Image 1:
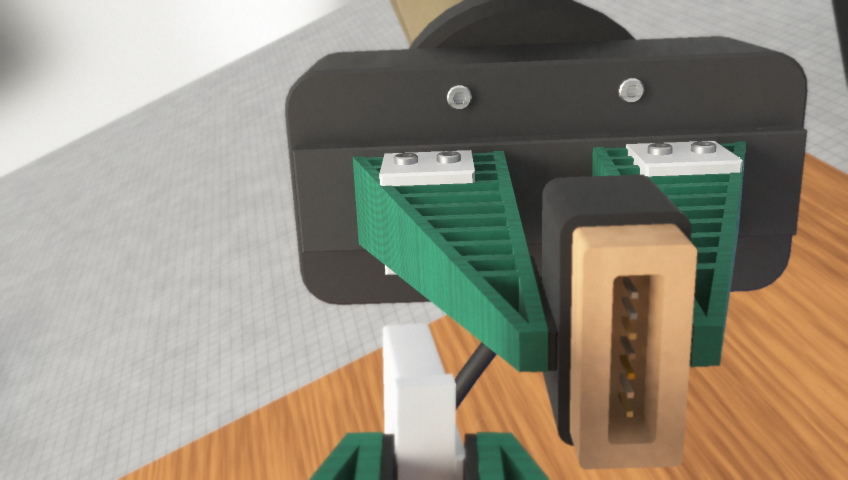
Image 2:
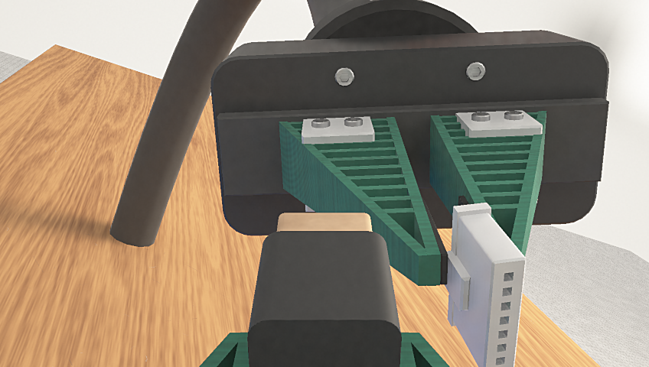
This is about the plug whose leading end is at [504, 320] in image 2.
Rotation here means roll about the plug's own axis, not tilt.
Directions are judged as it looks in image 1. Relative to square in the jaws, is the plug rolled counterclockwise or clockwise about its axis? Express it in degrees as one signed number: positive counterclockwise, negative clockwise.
0
